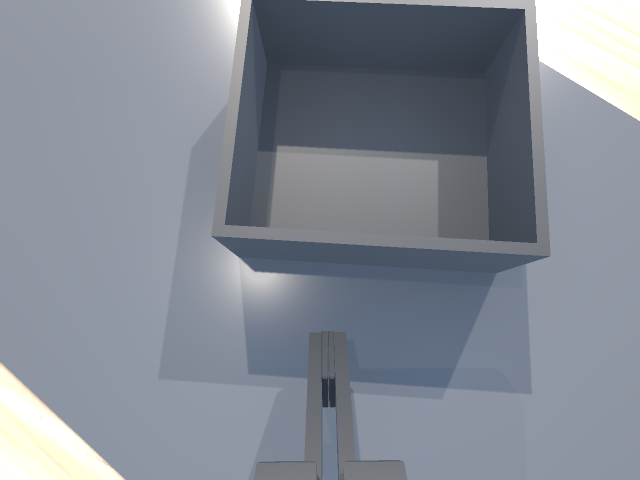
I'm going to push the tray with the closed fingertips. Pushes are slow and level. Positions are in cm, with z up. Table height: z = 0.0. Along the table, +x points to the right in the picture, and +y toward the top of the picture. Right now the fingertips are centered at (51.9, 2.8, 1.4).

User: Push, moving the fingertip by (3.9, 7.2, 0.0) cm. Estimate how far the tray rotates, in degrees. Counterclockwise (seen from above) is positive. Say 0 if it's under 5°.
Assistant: 21
